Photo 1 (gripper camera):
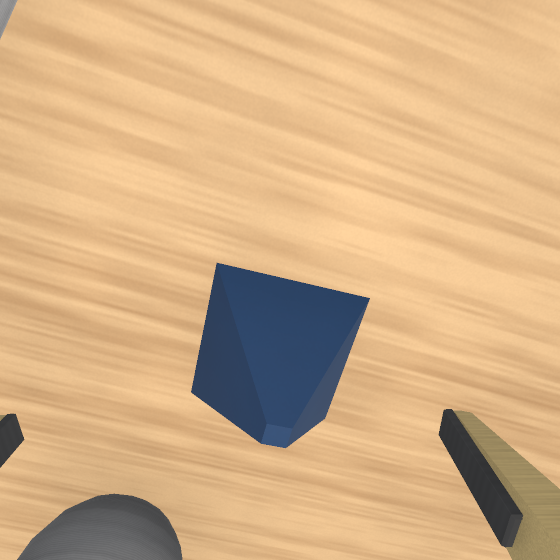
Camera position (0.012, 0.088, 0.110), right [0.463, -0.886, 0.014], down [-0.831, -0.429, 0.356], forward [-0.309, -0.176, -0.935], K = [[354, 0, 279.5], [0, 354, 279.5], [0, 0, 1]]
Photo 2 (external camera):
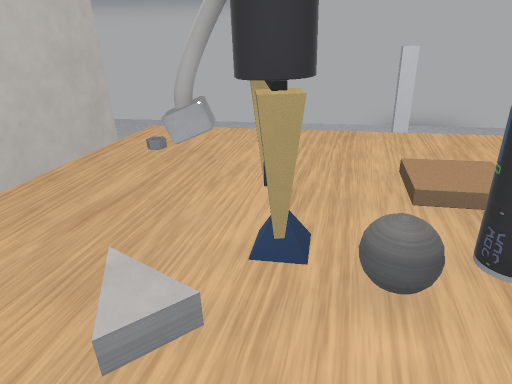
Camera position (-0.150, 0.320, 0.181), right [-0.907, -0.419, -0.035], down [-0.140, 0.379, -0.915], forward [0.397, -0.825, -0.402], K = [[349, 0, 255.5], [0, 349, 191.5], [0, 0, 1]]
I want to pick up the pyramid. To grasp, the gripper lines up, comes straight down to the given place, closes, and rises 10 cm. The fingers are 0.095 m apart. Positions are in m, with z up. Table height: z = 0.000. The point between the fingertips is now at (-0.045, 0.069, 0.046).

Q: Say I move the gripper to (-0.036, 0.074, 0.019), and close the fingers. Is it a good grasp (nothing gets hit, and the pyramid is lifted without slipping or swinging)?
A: No

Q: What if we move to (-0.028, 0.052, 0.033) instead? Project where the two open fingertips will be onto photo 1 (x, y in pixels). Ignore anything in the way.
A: (140, 364) and (514, 361)

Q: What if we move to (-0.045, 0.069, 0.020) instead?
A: (79, 361) and (402, 358)

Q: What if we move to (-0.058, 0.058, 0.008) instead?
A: (119, 381) and (395, 378)

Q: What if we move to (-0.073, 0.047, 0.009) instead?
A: (135, 426) and (399, 423)

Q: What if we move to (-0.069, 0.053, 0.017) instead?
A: (113, 429) and (399, 425)
